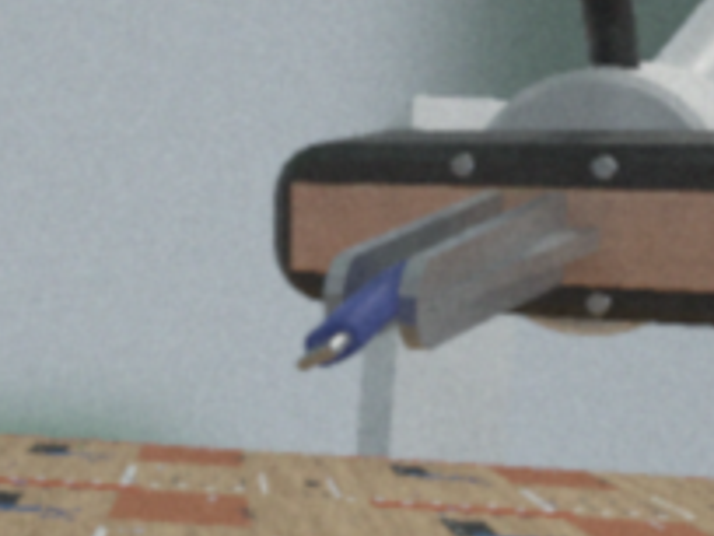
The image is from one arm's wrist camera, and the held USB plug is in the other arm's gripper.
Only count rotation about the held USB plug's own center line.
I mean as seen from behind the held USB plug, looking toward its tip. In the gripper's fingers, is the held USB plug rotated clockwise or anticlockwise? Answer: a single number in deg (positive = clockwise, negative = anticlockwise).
+29

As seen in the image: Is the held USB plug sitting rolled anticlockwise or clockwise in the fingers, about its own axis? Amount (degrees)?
29° anticlockwise

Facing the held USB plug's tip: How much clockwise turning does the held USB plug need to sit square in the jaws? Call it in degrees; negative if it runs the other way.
+29
